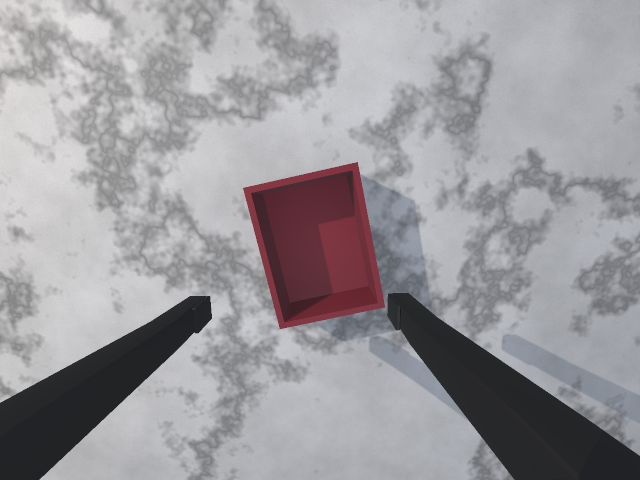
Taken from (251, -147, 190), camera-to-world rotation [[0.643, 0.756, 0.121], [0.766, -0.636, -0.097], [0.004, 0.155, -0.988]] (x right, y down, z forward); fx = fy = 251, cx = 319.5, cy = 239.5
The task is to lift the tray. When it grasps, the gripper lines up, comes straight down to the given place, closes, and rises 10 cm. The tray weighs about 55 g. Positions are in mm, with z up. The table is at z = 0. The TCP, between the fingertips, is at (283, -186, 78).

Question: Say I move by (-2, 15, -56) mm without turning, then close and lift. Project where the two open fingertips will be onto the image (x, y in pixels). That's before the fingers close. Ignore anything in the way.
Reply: (259, 257) and (379, 255)

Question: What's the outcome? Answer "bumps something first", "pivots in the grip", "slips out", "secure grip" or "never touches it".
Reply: secure grip

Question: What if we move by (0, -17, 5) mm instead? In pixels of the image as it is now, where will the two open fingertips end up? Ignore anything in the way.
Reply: (180, 333) and (361, 330)

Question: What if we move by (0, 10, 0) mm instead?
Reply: (227, 293) and (404, 290)
